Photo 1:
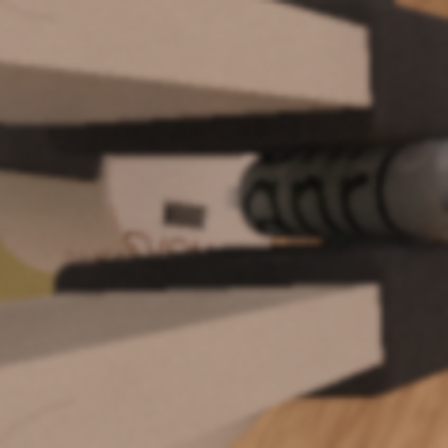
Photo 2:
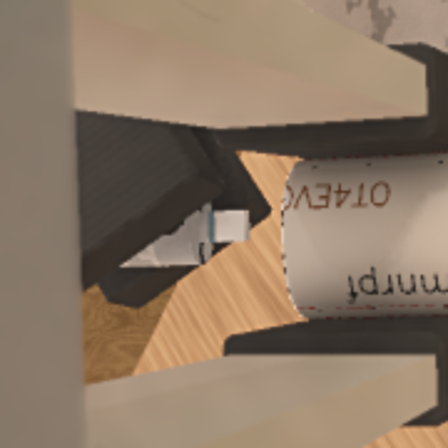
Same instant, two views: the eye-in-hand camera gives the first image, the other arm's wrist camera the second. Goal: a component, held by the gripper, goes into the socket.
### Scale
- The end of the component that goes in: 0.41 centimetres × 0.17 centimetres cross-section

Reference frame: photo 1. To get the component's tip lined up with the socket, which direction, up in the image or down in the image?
down

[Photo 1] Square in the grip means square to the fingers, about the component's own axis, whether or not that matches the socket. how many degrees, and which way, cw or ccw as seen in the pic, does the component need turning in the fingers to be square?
8.7° ccw

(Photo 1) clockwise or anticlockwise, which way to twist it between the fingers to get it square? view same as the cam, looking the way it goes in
anticlockwise

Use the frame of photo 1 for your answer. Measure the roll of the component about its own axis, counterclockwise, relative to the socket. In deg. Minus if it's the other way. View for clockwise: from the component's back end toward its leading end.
1.1

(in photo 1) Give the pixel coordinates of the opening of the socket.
(184, 215)

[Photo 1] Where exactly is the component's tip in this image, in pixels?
(244, 199)

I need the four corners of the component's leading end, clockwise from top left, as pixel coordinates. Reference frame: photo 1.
(226, 187), (264, 192), (263, 212), (224, 207)

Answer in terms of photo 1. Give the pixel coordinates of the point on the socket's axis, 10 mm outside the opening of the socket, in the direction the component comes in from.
(245, 213)

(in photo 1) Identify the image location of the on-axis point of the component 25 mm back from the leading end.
(427, 192)

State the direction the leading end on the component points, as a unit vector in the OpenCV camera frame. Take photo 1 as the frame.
[-0.64, 0.03, 0.77]

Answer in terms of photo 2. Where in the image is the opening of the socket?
(327, 228)

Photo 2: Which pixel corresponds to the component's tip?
(247, 225)

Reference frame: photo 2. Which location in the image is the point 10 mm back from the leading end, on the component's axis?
(176, 228)

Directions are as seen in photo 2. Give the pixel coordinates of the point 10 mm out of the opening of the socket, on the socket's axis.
(255, 230)

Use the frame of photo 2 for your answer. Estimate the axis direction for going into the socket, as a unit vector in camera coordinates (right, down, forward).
[0.98, -0.03, -0.19]

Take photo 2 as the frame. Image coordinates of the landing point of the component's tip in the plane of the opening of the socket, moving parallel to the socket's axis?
(324, 222)

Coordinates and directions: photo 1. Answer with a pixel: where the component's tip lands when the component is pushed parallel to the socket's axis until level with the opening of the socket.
(179, 202)
